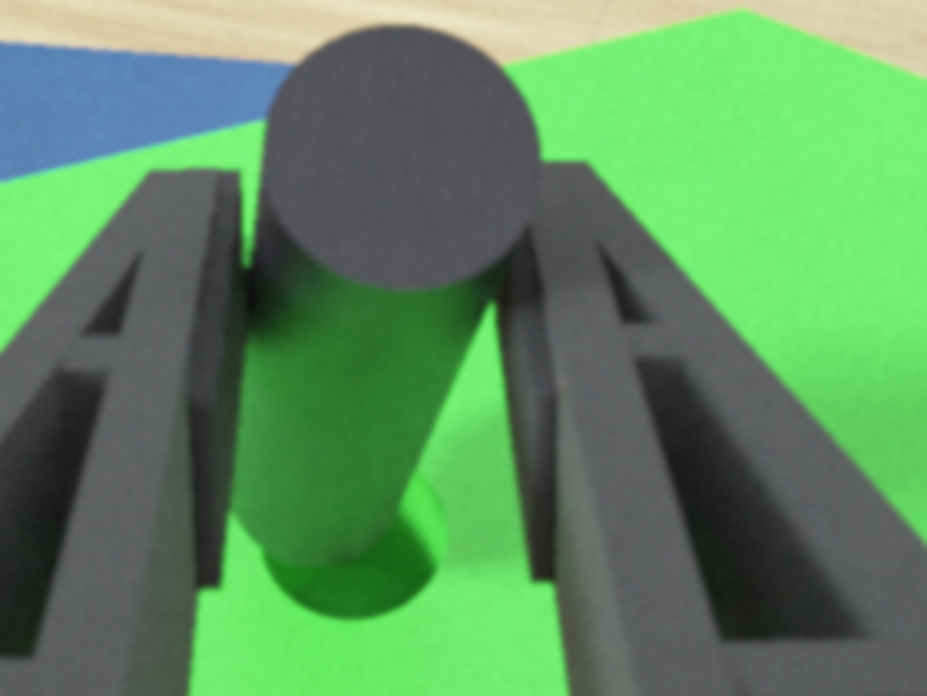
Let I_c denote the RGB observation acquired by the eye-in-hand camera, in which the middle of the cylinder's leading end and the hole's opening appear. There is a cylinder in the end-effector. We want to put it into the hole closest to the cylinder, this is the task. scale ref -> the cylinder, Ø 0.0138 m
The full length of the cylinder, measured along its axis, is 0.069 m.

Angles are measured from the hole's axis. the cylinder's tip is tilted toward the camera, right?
no
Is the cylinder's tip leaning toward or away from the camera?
It's leaning away from the camera.
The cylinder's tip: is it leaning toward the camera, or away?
away
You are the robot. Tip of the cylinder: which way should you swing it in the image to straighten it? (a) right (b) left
a
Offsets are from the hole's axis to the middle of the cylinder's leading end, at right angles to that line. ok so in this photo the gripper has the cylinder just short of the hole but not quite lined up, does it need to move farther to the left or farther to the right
farther to the right
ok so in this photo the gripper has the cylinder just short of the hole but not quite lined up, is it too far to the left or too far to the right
too far to the left
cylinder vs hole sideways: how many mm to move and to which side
3 mm, right
